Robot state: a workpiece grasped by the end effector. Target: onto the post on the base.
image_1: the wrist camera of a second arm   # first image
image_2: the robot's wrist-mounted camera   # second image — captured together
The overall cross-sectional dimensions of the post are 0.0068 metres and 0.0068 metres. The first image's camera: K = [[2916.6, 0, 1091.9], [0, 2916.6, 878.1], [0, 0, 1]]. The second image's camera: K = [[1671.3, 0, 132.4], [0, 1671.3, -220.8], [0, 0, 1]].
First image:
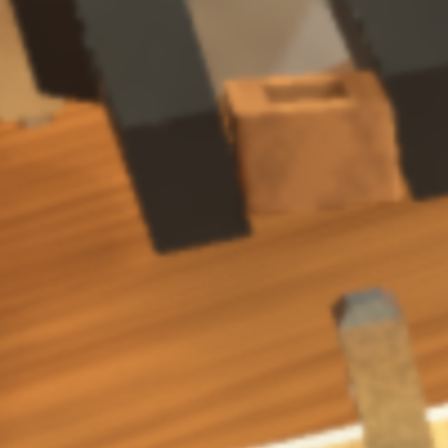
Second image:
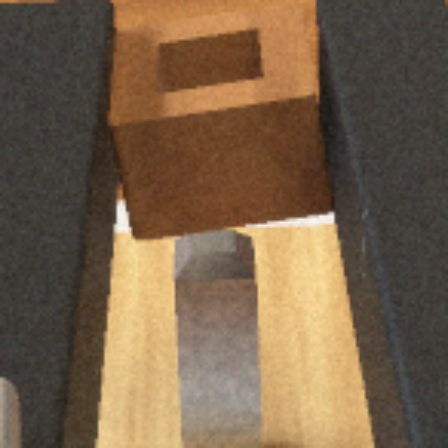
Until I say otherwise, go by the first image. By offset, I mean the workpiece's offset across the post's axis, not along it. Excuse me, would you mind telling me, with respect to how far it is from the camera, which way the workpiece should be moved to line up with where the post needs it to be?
Nearer the camera
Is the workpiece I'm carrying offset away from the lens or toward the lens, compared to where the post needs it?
It's offset away from the lens.
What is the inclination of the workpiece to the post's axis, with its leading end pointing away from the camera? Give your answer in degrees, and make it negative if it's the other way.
-5
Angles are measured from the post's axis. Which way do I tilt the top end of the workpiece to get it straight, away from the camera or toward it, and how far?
Toward the camera, 5 degrees
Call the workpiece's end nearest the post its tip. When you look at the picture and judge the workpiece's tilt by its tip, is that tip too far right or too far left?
The tip is too far left.
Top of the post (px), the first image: (363, 297)
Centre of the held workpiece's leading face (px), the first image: (317, 190)
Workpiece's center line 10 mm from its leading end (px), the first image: (306, 93)
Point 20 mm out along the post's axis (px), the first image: (317, 111)
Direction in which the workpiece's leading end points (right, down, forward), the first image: [-0.01, 0.88, 0.47]
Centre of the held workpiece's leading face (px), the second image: (230, 174)
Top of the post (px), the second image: (213, 241)
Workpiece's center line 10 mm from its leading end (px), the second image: (209, 61)
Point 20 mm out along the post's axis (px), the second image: (204, 17)
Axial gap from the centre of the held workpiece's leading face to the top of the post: 9.6 mm
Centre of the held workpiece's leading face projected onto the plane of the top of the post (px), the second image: (234, 284)
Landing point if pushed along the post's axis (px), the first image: (339, 276)
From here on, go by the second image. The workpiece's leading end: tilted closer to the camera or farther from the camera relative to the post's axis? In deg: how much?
Farther, 5°
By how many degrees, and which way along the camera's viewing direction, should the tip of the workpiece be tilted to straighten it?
5° toward the camera
